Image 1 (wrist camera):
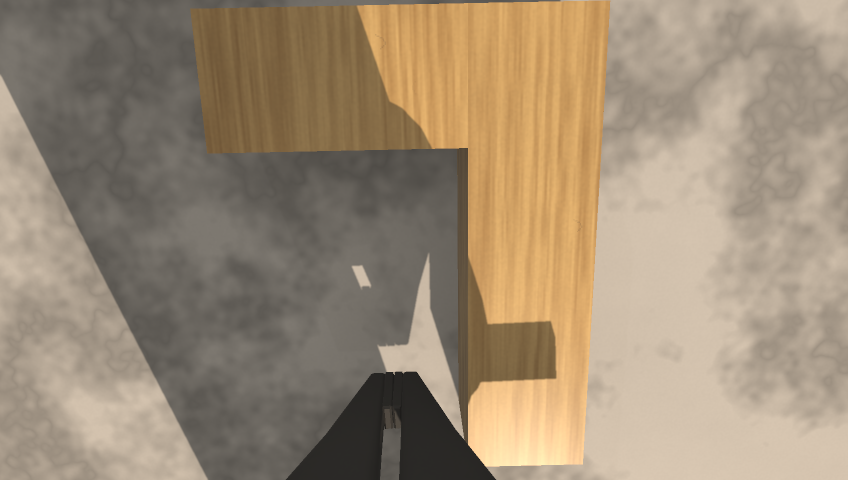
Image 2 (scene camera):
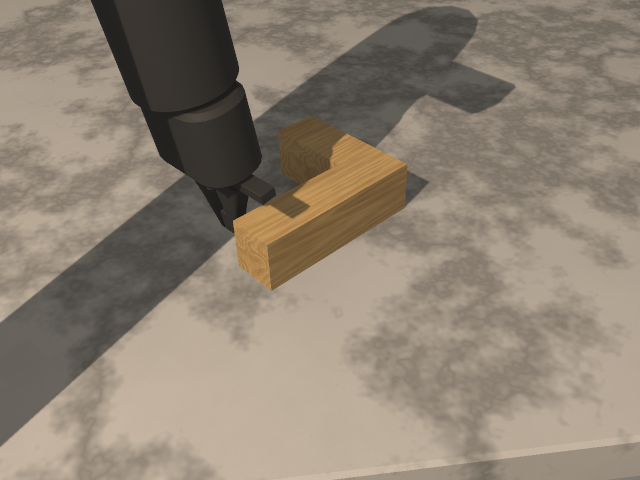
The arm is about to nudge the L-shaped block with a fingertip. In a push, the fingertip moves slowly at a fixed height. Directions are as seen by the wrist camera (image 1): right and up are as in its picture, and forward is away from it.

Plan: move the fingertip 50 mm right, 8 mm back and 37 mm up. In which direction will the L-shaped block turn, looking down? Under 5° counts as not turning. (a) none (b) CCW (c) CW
b
